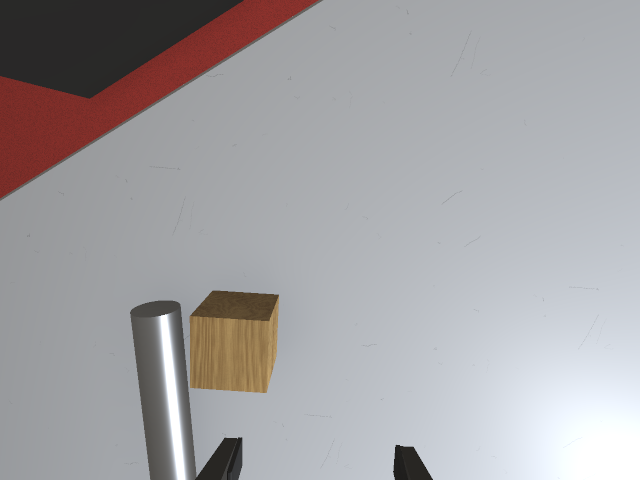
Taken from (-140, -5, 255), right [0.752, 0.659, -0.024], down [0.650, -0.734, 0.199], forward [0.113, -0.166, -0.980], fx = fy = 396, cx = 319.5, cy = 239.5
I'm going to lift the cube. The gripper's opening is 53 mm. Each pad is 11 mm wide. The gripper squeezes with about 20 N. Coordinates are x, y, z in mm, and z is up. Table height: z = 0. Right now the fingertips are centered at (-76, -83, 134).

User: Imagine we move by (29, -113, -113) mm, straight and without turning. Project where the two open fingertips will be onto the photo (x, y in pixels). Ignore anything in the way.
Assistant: (207, 463) and (284, 467)

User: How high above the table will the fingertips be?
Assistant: 21 mm

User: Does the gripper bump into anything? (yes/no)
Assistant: no
